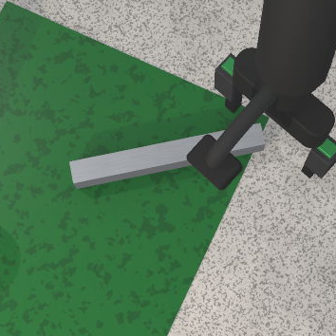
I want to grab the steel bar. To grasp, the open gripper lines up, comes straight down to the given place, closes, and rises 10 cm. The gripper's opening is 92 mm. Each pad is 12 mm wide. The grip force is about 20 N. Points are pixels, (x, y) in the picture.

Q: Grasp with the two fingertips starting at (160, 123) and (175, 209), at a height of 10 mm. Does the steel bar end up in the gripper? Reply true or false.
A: true
